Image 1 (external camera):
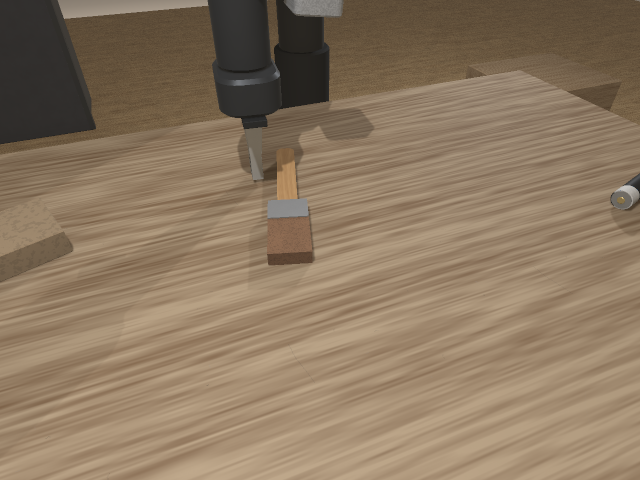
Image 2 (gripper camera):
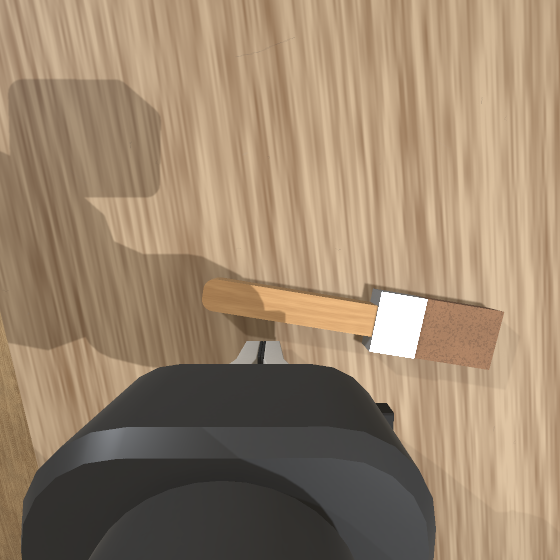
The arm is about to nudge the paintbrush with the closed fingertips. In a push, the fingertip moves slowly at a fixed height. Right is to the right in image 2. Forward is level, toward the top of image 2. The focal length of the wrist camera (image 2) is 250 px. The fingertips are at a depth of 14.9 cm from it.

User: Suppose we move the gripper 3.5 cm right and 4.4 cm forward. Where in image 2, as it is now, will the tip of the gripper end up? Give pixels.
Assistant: (322, 275)

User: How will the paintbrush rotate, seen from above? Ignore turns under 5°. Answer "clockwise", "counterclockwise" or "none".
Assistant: clockwise
